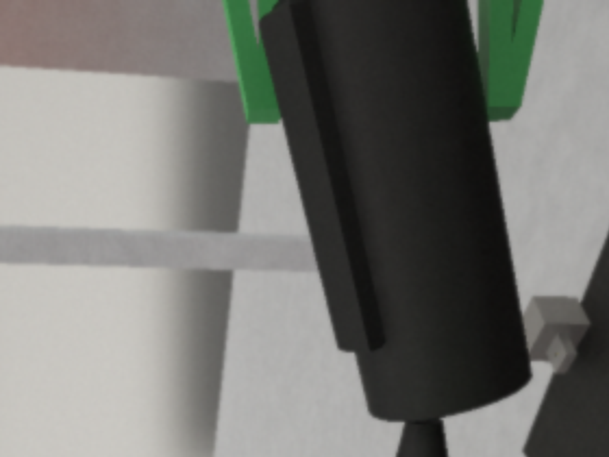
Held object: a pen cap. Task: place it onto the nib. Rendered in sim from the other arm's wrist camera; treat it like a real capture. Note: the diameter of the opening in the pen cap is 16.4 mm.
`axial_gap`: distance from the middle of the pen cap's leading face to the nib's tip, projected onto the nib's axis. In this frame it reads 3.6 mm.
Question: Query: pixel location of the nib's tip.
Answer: (424, 420)
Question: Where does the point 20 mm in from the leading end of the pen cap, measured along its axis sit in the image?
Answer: (414, 229)
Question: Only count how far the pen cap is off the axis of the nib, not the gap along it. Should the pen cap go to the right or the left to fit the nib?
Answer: It should go to the left.
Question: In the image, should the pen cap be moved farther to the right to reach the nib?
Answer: No
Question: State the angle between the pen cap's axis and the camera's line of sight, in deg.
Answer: 75
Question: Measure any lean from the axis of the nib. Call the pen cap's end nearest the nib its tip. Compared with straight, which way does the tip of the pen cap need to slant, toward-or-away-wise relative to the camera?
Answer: Toward the camera
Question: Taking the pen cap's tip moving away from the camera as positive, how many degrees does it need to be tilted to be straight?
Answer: -4°
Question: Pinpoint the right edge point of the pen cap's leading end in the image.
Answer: (532, 376)
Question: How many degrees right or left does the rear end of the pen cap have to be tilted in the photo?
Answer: 15° right.
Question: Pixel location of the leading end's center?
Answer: (448, 394)
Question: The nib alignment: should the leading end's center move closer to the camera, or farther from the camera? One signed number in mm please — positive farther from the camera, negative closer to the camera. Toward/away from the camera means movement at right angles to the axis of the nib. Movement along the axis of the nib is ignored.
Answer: 0.8
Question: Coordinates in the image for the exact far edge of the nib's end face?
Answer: (424, 416)
